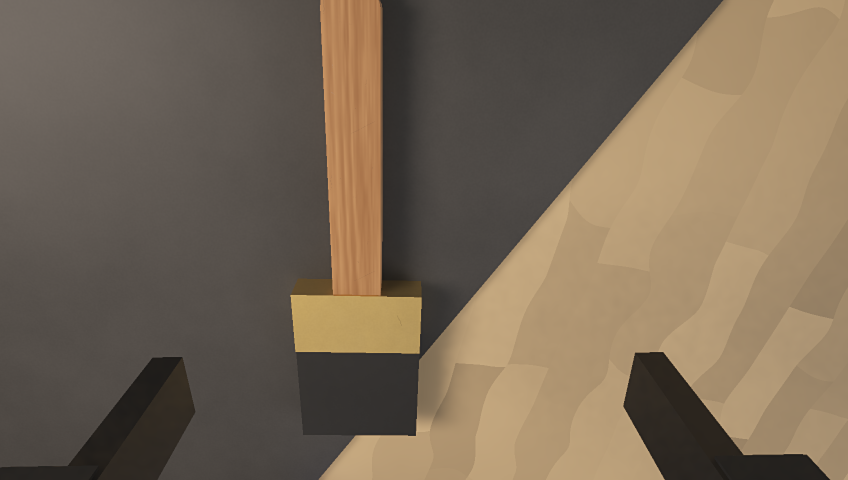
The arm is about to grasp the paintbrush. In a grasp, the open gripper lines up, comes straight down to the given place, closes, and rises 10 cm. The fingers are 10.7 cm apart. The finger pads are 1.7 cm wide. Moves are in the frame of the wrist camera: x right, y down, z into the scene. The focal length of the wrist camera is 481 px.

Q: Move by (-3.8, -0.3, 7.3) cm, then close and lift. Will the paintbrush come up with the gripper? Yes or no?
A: Yes
